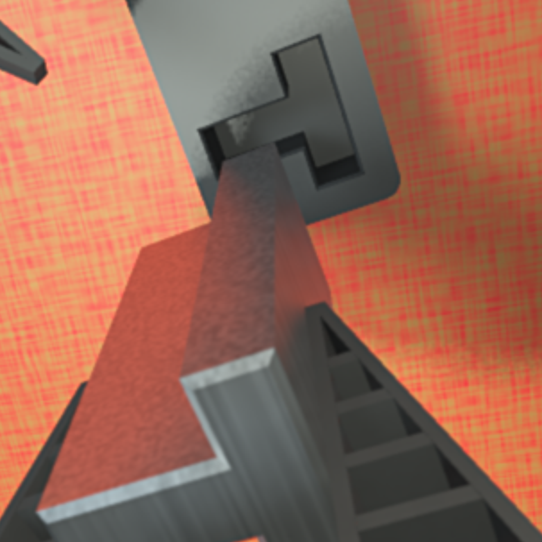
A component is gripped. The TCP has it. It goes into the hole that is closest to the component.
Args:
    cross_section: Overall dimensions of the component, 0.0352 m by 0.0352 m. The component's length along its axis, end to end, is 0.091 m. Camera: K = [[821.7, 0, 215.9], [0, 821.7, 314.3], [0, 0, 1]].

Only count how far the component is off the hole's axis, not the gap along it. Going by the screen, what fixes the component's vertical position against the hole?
Bring it higher
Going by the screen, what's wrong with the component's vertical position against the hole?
It's low
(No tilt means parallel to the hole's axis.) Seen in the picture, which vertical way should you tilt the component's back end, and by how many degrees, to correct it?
Up, 4.1°
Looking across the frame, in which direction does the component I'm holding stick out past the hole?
To the left.
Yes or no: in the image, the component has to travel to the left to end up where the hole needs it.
No
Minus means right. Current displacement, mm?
8.9 mm
